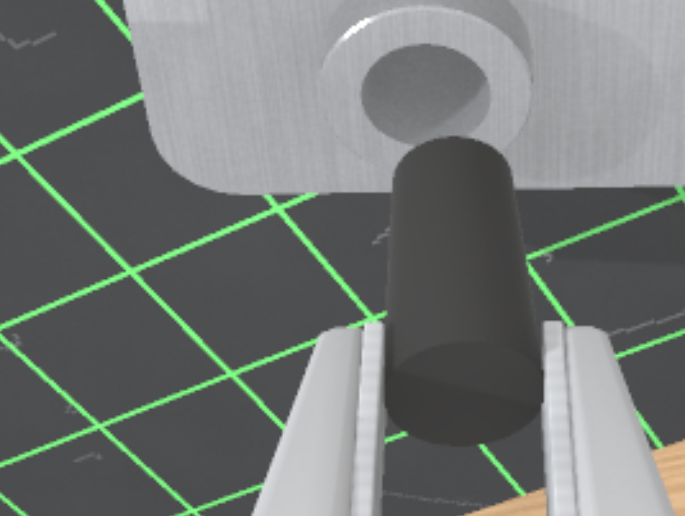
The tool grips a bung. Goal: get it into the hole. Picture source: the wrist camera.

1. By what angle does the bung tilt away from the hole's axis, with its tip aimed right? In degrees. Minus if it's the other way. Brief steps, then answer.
Tip at (452,181)
30 mm back along its center line: (463,377)
If it were straight, that would be at (450,374)
The difference has a component of 13.4 px right
At about 9.68 px/mm, that's 13.4 / 9.68 = 1.4 mm
Its back end leans asin(1.4 / 30) = 3° that way, so its tip points left
=> -3
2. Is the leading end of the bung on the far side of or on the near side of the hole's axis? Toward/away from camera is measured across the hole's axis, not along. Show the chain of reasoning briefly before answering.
Tip at (452,181), hole at (426,96)
Gap along the axis ≈ 11.9 mm
Pushed straight in, it lands at (453,118)
Its miss has a component of 21.6 px to the far side
Scale that way ≈ 6.33 px/mm
Offset = 21.6 / 6.33 = 3.4 mm
=> far side
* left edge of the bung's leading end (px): (392,182)
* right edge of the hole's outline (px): (491,98)
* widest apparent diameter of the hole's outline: 130 px
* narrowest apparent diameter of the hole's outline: 102 px
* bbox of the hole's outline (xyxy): [361, 44, 490, 146]
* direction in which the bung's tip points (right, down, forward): [-0.06, -0.66, 0.75]
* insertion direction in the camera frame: [-0.02, -0.64, 0.77]
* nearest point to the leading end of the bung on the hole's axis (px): (424,159)
